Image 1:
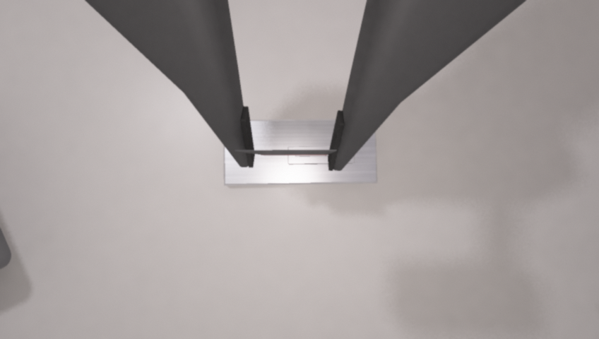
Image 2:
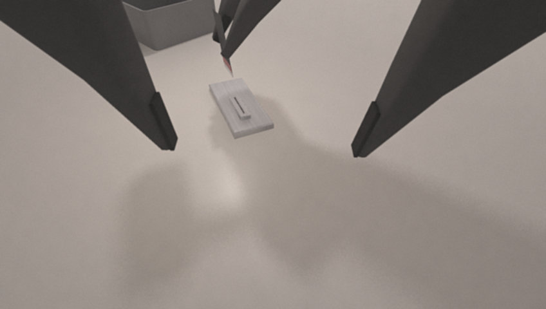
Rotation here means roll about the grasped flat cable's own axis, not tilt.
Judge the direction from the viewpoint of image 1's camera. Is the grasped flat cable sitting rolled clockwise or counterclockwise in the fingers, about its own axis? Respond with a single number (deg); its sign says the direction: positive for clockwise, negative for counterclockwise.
-2.2
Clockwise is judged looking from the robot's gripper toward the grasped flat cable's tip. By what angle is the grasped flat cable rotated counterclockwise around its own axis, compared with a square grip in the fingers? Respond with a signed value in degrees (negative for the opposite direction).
2.2
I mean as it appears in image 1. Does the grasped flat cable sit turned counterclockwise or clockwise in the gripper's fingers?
Counterclockwise
